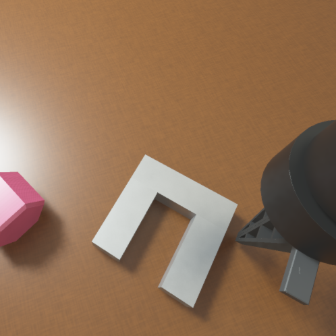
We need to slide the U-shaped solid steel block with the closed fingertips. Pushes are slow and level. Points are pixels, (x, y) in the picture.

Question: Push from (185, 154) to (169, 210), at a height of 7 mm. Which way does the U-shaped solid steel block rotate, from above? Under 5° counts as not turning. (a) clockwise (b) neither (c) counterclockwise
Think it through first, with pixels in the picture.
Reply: In the picture, it goes mostly down.
The center of mass is at (167, 219).
The push's line passes through the center of mass.
Pushing down, through the center of mass, slides it with almost no turn.
Answer: b
